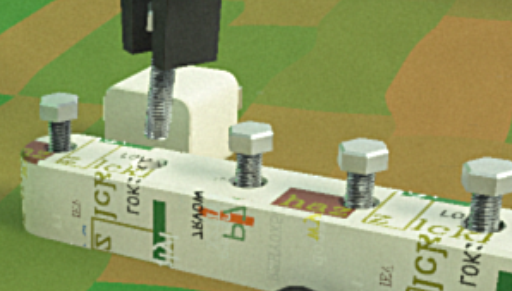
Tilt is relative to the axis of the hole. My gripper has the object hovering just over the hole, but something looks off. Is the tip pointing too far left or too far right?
Too far left.
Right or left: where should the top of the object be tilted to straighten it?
left
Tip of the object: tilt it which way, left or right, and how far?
5° to the right
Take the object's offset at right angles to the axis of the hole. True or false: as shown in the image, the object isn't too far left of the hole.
True
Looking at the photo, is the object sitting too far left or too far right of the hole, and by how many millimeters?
Too far right, 1.6 mm
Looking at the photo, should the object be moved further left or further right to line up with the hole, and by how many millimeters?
Further left, 1.6 mm
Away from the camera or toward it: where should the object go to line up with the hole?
Away from it
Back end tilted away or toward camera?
toward
